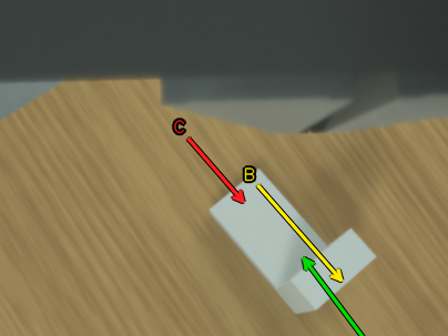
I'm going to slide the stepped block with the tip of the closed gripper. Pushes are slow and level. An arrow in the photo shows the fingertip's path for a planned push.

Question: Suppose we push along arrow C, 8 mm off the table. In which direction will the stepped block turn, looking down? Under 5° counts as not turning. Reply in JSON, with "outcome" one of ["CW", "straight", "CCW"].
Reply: {"outcome": "straight"}
